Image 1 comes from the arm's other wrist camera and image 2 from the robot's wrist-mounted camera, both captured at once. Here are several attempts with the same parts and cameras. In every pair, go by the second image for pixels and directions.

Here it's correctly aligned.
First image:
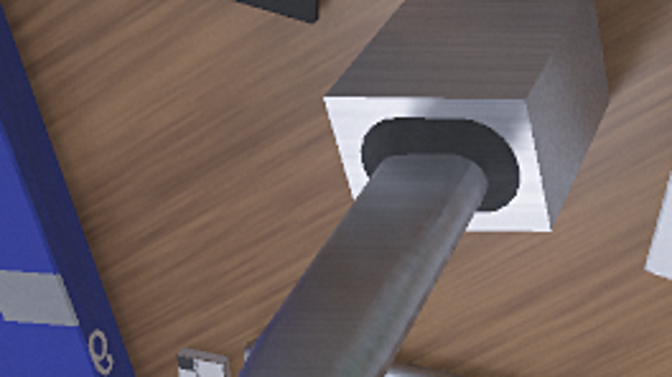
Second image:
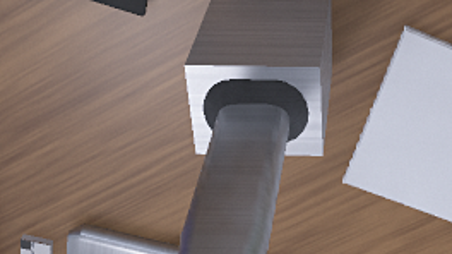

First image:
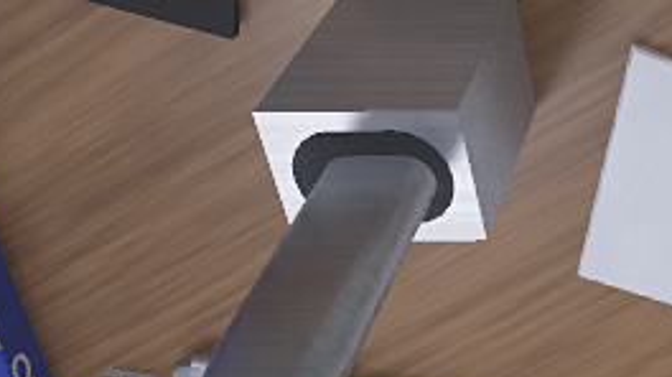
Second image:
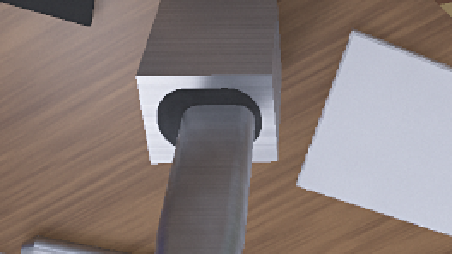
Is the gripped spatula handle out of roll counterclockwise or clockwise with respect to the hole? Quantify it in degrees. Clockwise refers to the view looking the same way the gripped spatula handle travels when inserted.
0.0 deg
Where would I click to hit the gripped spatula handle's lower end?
(220, 113)
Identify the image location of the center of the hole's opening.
(209, 120)
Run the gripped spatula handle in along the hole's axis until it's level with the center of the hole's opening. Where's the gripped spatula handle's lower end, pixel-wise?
(220, 112)
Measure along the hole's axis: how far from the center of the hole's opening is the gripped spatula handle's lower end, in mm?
0.9 mm
